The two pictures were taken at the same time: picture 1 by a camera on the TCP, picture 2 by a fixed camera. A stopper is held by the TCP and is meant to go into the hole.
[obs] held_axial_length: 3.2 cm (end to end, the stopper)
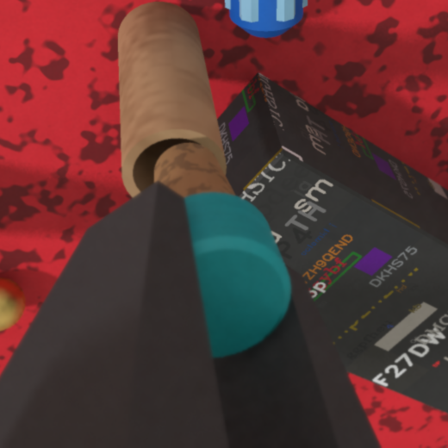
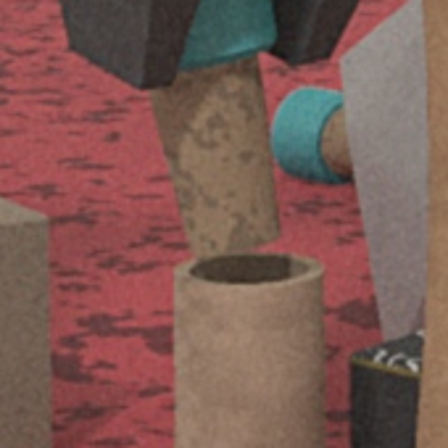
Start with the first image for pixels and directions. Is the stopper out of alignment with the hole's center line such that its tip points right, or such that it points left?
Left
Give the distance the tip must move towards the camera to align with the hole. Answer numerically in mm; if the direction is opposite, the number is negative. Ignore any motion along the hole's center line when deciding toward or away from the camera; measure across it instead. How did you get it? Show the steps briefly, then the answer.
The first image: tip at (186, 172), hole at (174, 171)
The second image: tip at (236, 244), hole at (249, 269)
Let g be the gap along the axis, d the offset away from the first image's camera, and s the offset to the right in the first image
s ≈ 1.8 mm
In the first image it looks 0.3 mm out along the axis: 0.62 g + 0.78 d - 0.01 s = 0.3
In the second image it looks 2.7 mm out along the axis: 0.97 g - 0.01 d + 0.24 s = 2.7
Solving: g = 2.3 mm, d = -1.4 mm
=> -1.4
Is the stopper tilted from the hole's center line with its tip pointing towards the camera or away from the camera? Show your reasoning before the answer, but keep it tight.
If it were straight, the stopper would be seen about 39° from end-on
It's seen about 29° from end-on
Its tail end leans 39 - 29 = 10° towards the camera, so its tip points away from the camera
=> Away
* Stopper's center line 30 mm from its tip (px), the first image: (217, 293)
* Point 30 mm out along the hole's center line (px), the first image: (193, 324)
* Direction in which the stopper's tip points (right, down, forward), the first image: [-0.19, -0.40, 0.90]
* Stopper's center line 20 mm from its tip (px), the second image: (201, 62)
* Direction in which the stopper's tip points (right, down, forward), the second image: [0.18, 0.98, 0.07]
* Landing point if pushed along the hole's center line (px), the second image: (236, 265)
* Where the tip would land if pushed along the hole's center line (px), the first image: (185, 162)
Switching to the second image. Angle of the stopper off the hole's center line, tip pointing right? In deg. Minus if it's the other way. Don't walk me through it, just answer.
10
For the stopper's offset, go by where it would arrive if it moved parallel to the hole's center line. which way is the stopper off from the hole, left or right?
left
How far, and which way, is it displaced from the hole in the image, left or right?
1.4 mm left
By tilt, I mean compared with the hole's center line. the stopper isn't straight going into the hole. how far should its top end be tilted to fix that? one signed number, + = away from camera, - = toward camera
-3°
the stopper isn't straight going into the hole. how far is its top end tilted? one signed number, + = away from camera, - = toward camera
+3°
